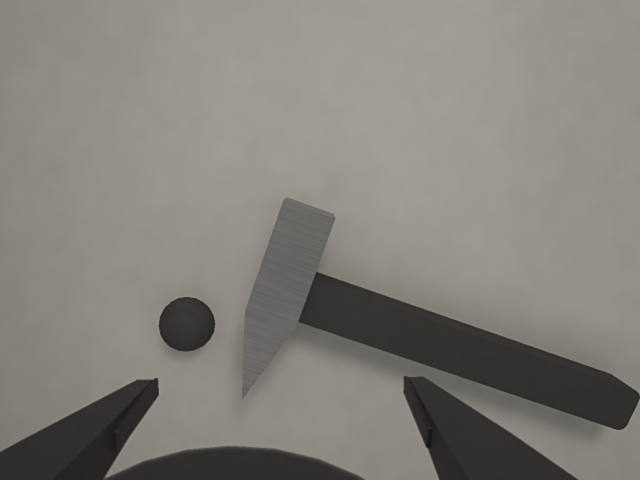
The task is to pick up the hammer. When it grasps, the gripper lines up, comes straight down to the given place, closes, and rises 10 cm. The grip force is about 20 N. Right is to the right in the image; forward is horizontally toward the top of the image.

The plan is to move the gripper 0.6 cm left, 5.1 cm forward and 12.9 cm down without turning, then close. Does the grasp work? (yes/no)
no

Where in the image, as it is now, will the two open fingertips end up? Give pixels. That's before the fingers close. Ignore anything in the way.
(221, 195) and (349, 195)
